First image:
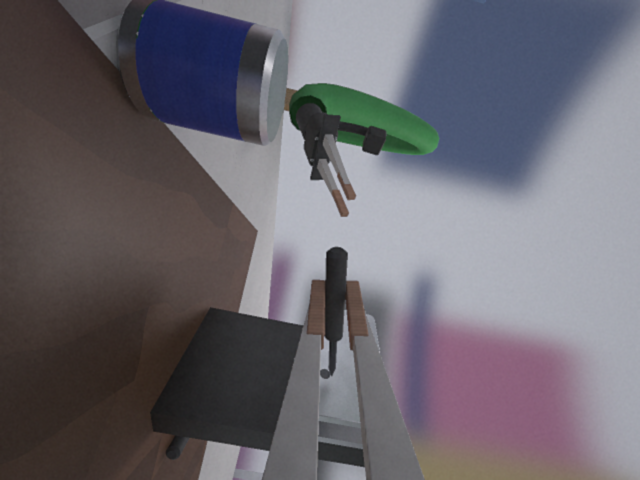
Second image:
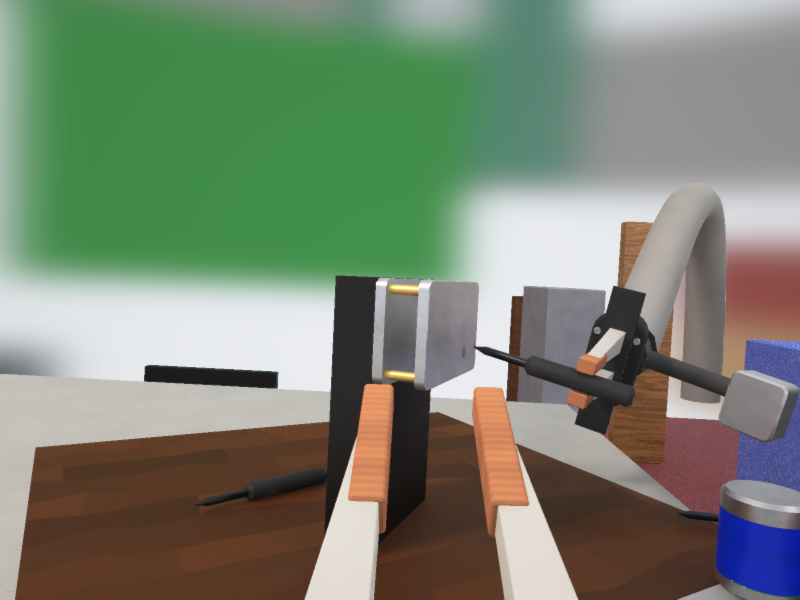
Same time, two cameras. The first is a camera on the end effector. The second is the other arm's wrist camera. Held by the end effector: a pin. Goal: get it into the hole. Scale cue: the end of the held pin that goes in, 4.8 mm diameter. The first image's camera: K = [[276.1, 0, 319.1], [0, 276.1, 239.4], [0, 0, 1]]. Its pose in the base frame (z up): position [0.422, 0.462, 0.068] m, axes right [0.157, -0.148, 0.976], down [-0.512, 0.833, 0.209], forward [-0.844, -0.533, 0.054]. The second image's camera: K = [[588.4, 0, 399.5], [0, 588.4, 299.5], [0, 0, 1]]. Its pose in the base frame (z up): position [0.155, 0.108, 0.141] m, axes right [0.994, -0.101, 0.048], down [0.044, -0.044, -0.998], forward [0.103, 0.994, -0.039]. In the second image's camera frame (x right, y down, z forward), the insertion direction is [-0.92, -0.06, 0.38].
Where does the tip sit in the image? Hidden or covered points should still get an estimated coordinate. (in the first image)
(331, 376)
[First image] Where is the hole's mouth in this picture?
(325, 373)
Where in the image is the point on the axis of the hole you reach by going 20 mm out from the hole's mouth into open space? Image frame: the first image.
(332, 353)
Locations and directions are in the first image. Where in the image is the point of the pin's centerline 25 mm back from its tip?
(332, 346)
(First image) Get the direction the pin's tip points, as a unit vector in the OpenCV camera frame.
[-0.01, 0.91, 0.42]
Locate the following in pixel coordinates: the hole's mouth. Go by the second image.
(463, 352)
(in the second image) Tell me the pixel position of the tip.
(473, 346)
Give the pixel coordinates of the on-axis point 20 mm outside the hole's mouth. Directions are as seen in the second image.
(498, 356)
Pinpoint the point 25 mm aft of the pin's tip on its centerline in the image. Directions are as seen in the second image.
(514, 360)
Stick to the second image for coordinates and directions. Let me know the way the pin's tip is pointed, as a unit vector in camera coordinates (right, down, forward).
[-0.86, -0.26, 0.43]
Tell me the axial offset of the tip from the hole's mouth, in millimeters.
4.6
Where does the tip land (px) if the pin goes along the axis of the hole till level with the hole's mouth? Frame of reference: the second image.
(466, 346)
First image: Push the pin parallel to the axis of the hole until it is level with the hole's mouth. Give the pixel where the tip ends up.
(330, 380)
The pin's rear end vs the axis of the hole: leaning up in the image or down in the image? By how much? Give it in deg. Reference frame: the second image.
12 degrees down
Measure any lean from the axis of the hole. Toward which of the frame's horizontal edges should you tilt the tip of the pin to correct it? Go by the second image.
Toward the bottom edge
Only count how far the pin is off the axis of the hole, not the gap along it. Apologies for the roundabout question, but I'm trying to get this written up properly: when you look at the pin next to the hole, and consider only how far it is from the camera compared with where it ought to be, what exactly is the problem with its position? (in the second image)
It's too far from the camera
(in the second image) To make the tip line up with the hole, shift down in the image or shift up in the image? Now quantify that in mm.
3.9 mm down
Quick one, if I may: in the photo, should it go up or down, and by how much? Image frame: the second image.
Down, 3.9 mm
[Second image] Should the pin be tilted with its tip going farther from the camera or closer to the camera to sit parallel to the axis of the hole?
closer
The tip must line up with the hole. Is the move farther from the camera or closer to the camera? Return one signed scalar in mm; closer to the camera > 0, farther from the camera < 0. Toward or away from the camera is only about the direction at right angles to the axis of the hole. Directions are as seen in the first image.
-2.8
